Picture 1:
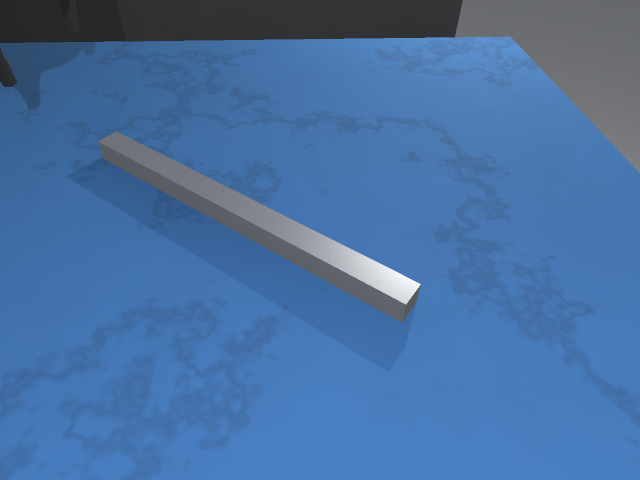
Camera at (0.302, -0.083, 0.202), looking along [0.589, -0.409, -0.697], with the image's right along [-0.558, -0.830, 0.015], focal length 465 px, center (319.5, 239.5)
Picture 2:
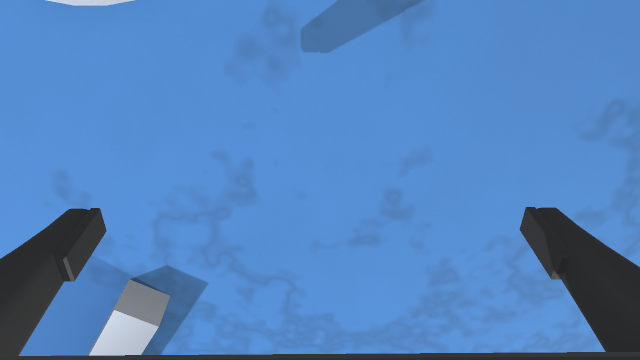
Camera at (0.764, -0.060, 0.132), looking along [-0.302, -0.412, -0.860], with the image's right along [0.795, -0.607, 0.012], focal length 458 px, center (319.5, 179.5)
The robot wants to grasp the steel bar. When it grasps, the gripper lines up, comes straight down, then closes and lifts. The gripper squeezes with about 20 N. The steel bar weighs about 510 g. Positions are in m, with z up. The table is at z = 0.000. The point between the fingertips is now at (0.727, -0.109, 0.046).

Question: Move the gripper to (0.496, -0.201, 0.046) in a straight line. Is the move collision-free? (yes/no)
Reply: yes
